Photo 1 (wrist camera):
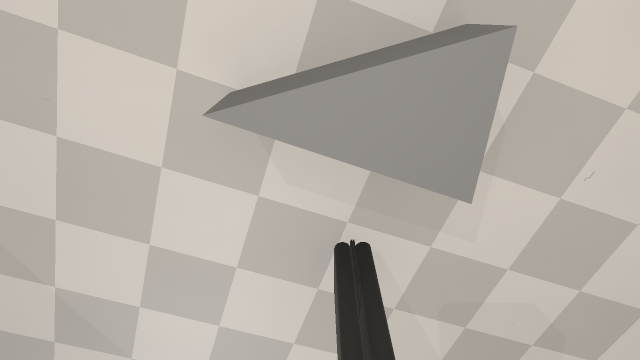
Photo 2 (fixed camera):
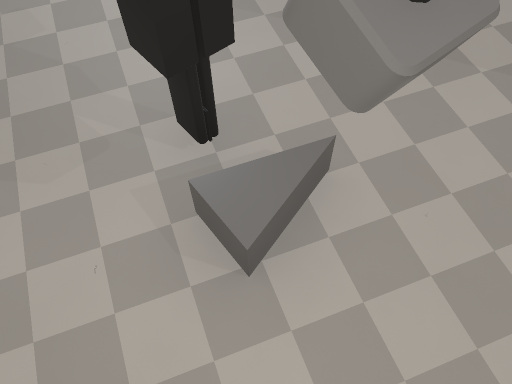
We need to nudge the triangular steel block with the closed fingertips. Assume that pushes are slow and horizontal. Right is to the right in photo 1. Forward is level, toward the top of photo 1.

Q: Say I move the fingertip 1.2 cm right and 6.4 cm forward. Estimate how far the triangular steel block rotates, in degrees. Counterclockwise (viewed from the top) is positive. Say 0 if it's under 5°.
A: 35

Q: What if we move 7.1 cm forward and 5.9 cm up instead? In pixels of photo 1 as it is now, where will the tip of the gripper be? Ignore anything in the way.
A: [419, 110]

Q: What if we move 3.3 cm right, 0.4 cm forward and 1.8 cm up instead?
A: [462, 294]

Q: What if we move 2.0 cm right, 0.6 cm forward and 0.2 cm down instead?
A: [408, 249]

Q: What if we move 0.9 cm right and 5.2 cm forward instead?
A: [390, 124]
